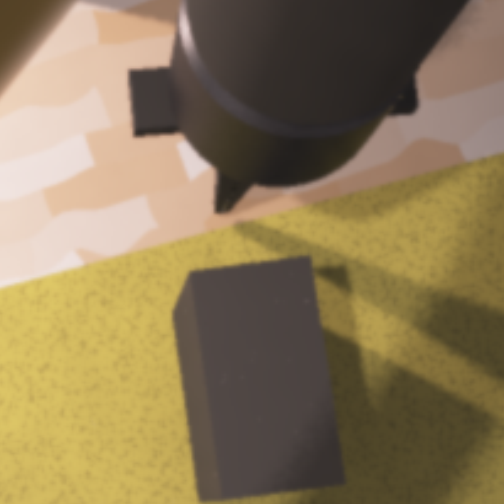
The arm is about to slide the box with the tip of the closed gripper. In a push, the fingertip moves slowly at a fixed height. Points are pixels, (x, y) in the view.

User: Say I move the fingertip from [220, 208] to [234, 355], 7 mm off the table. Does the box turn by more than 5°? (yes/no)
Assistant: no
